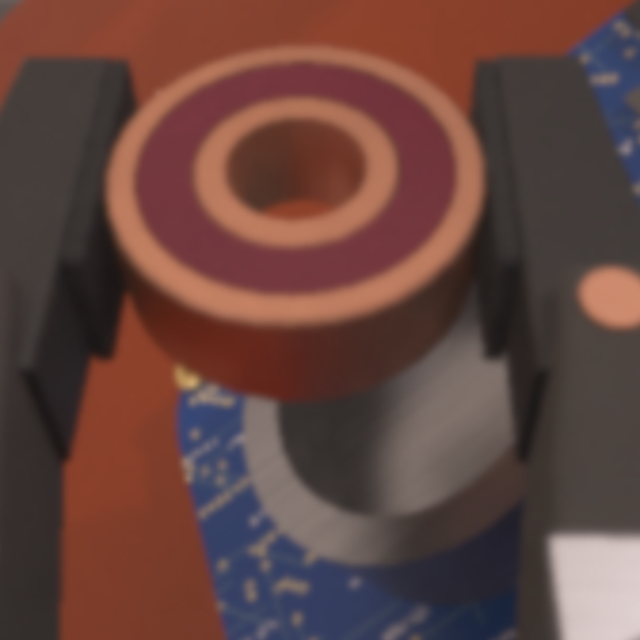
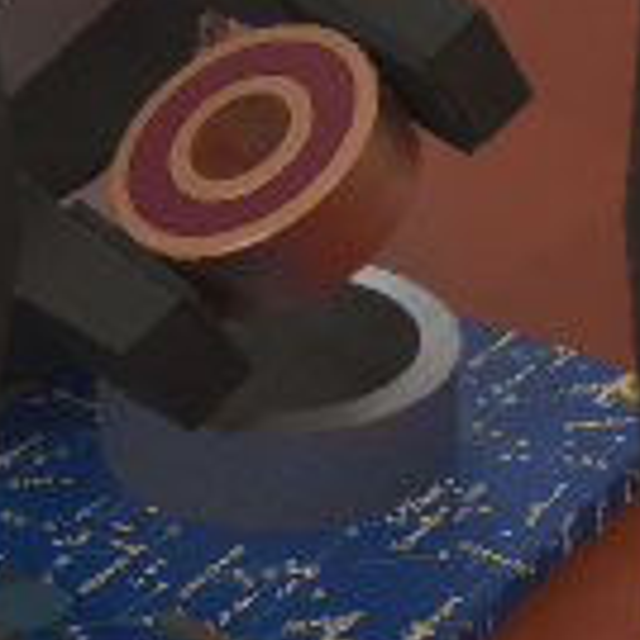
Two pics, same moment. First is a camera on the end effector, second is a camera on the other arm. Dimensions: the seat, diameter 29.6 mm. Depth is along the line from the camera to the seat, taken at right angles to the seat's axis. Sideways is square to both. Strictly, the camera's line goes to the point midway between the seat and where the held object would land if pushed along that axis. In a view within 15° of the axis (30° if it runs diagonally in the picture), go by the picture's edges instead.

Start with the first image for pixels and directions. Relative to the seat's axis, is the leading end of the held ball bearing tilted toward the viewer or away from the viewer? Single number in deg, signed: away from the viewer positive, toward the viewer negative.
20.6
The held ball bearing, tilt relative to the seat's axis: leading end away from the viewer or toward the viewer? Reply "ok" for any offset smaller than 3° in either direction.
away
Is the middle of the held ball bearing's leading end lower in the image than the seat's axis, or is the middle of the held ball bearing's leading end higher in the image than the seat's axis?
higher
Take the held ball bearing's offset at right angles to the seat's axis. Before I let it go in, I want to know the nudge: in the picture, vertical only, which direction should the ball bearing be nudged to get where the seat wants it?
Down
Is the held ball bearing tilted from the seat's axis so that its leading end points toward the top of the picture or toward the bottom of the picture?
down
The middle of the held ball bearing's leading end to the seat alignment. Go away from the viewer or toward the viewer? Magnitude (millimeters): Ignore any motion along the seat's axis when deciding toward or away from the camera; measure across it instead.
toward, 1.7 mm
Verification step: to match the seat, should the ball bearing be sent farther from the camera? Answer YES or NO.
NO
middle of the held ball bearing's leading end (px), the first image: (301, 250)
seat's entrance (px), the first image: (405, 360)
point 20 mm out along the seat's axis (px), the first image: (278, 250)
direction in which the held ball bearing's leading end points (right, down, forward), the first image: [0.01, 0.68, 0.73]
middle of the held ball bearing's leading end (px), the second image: (288, 201)
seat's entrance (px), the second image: (278, 338)
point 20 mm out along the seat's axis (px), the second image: (276, 164)
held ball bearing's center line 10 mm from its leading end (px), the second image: (241, 137)
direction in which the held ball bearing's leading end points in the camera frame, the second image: [0.42, 0.60, 0.68]
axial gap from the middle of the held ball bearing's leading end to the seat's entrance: 16.8 mm
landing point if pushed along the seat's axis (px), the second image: (290, 346)
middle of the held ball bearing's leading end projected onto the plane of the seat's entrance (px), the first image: (404, 340)
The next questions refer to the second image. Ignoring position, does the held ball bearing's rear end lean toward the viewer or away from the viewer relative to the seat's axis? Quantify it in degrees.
toward, 20.1°
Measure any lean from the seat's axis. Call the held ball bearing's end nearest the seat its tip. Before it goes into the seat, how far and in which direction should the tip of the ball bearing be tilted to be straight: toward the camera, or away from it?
20.1° toward the camera
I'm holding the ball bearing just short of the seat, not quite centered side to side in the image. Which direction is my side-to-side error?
Rightward.
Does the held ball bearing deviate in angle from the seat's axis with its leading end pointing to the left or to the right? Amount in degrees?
right, 26.4°
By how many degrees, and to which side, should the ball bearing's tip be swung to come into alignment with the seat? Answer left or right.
26.4 degrees, left
